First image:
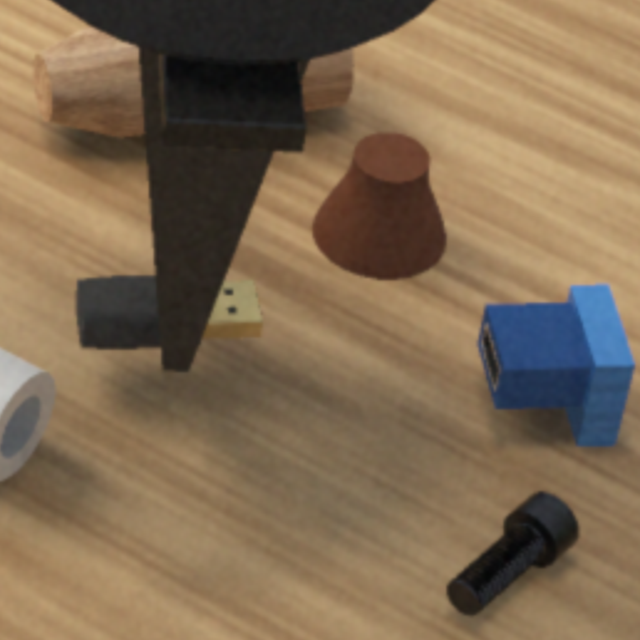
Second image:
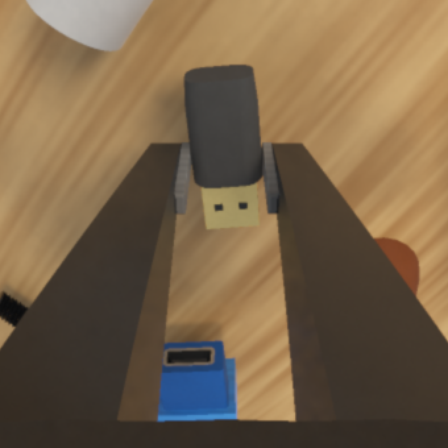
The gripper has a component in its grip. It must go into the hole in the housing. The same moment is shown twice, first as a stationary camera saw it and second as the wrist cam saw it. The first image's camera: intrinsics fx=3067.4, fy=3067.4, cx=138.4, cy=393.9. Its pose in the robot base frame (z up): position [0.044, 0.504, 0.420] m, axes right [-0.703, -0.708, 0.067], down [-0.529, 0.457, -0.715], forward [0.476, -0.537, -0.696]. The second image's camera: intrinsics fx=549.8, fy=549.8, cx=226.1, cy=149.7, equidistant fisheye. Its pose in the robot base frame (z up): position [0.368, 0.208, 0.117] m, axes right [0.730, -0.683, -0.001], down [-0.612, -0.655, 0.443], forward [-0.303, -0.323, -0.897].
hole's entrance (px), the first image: (490, 356)
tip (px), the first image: (258, 308)
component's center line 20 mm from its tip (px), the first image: (157, 311)
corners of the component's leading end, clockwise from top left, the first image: (254, 279), (263, 321), (261, 338), (252, 296)
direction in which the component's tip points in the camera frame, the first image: [0.99, -0.03, 0.13]
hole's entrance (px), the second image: (188, 356)
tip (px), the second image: (232, 222)
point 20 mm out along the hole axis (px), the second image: (178, 303)
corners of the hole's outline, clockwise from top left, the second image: (167, 351), (211, 349), (210, 362), (166, 363)
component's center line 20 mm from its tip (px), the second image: (225, 142)
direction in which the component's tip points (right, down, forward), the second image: [0.08, 0.89, 0.44]
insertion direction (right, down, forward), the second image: [0.08, 0.89, 0.44]
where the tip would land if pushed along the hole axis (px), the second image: (245, 354)
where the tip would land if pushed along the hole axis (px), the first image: (475, 302)
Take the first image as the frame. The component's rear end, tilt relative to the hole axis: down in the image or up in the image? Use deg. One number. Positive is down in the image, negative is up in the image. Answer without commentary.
0
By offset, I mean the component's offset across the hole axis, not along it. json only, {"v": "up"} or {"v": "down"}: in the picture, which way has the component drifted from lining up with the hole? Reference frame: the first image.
{"v": "up"}
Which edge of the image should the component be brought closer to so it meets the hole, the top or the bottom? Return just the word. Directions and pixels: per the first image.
bottom
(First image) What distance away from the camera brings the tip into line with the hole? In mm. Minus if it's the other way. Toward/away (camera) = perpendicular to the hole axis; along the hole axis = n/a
-11.1
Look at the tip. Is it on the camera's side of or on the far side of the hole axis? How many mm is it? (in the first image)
11.1 mm to the far side
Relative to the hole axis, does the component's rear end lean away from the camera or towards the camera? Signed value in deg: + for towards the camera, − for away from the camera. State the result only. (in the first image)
0
